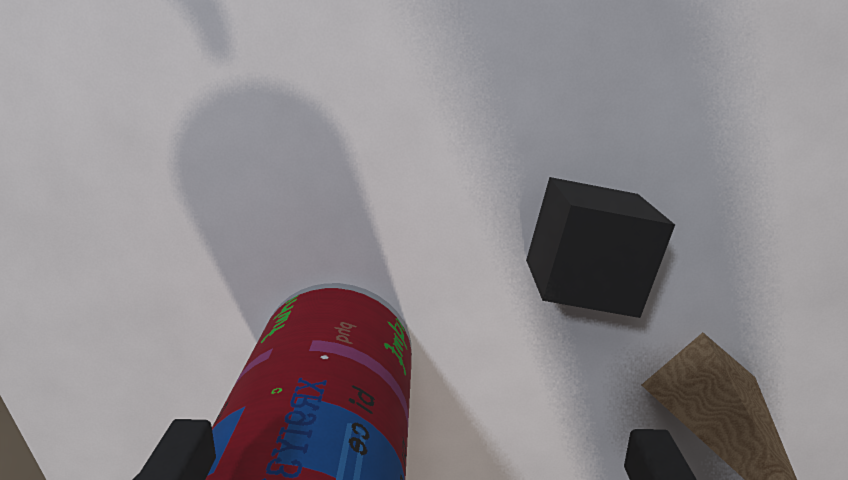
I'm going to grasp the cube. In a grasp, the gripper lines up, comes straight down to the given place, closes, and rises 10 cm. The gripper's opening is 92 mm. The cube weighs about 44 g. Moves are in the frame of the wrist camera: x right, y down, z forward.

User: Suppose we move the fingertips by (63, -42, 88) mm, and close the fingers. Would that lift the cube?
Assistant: Yes

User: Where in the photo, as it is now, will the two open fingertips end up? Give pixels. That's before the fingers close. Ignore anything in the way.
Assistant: (466, 247) and (709, 252)

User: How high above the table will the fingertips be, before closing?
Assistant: 18 mm

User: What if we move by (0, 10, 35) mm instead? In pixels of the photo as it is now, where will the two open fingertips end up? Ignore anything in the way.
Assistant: (259, 429) and (582, 436)

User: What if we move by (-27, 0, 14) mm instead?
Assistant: (127, 419) and (498, 427)

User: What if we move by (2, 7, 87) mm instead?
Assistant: (306, 377) and (549, 382)

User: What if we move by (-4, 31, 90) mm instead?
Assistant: (291, 435) and (531, 441)

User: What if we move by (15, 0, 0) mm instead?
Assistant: (281, 439) and (692, 448)

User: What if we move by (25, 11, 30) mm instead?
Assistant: (346, 438) and (677, 446)
